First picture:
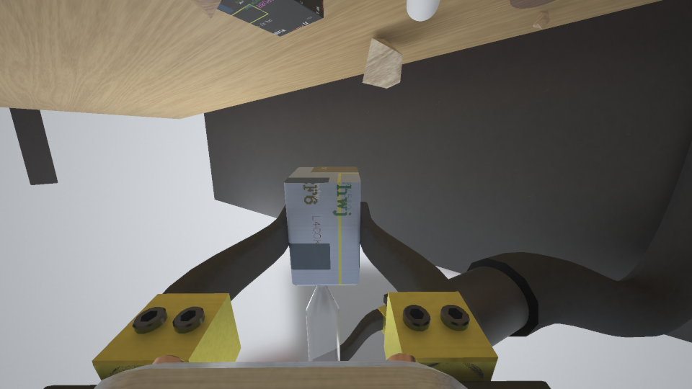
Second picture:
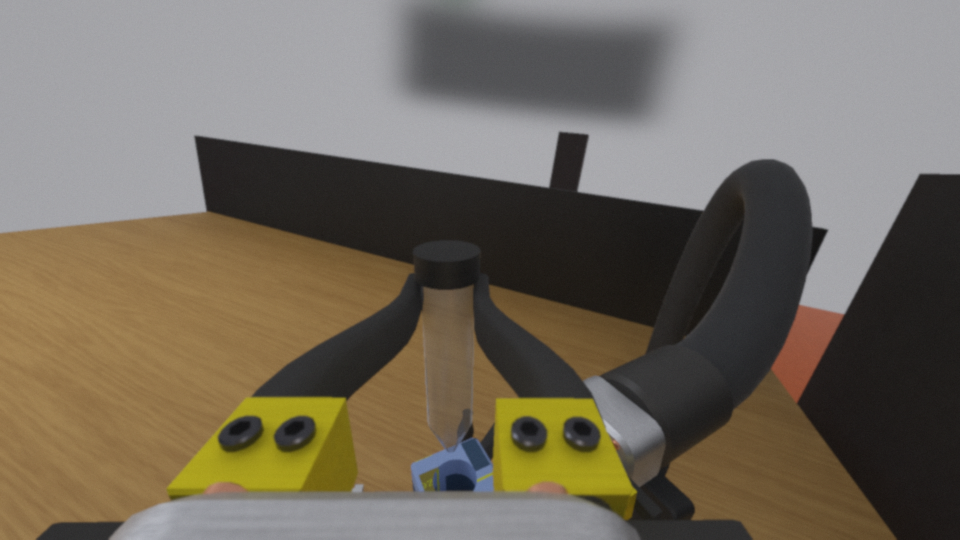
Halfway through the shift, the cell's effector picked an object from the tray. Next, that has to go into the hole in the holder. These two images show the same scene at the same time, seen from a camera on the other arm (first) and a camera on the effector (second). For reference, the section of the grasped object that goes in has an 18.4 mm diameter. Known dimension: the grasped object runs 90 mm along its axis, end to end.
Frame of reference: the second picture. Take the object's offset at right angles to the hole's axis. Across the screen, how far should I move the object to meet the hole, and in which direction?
2 mm to the right
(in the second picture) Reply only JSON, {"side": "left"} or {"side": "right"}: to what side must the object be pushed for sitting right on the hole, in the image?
{"side": "right"}
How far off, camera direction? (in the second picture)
5 mm too far from the camera.
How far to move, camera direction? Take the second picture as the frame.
5 mm toward the camera.
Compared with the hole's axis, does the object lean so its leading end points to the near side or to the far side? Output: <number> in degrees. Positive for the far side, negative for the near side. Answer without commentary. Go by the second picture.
0
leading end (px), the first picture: (321, 284)
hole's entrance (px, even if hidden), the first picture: (331, 264)
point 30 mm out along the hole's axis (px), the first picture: (332, 310)
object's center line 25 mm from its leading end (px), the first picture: (323, 322)
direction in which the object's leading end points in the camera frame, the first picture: [0.00, -0.96, -0.29]
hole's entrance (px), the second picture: (455, 479)
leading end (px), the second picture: (450, 447)
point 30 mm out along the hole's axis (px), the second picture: (454, 426)
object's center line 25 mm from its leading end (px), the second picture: (449, 402)
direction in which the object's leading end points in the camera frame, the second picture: [-0.02, 0.93, 0.37]
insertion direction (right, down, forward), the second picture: [-0.02, 0.93, 0.37]
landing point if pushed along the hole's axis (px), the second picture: (451, 468)
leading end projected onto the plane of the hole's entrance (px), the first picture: (320, 264)
